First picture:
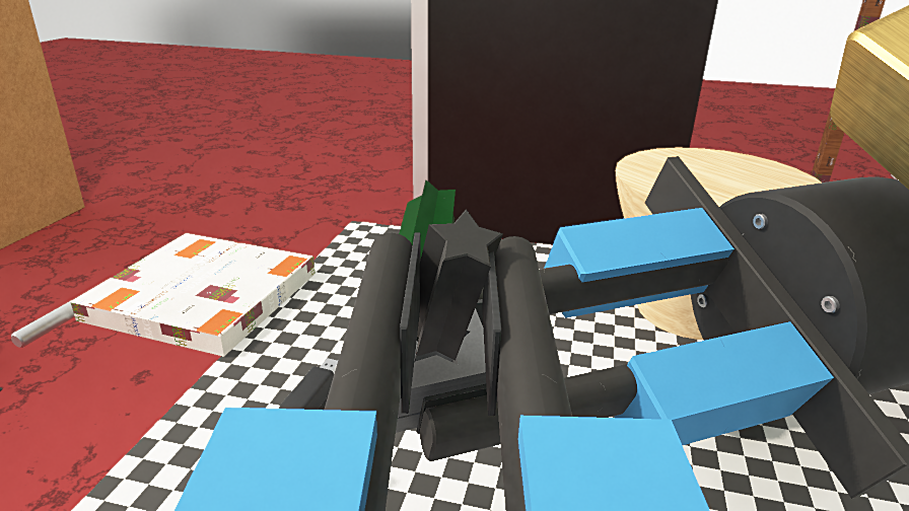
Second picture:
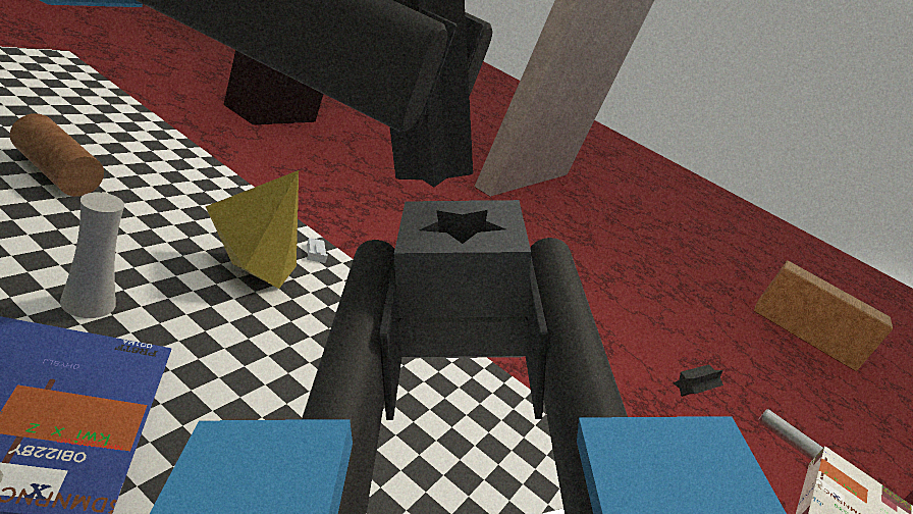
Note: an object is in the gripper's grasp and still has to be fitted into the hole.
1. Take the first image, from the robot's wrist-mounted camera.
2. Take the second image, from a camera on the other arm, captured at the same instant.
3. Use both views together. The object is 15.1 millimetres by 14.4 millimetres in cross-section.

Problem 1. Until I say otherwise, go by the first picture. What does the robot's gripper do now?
Swing the object's tail end 4° left, pivoting on its tip. Shift the object 6.1 mm away from the camera. Then guide it straight in.
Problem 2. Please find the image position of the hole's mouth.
(437,338)
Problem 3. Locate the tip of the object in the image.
(435,335)
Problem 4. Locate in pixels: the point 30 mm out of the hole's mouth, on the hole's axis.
(450,263)
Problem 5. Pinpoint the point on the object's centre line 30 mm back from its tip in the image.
(460,258)
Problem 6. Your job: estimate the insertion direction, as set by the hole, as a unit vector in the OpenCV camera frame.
[-0.12, 0.66, 0.75]
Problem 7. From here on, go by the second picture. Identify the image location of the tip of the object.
(434,172)
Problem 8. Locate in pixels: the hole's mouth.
(462,224)
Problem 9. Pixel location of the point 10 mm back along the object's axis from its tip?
(430,123)
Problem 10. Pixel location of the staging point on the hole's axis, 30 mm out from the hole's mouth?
(460,70)
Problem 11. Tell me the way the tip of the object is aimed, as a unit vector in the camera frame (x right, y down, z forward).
[0.06, 0.87, 0.49]
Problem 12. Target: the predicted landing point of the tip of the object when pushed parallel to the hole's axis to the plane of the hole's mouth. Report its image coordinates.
(436,218)
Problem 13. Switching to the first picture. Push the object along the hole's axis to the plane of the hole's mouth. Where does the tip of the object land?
(432,357)
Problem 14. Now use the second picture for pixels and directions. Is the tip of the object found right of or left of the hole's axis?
left
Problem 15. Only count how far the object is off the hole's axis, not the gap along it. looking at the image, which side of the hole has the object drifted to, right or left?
left
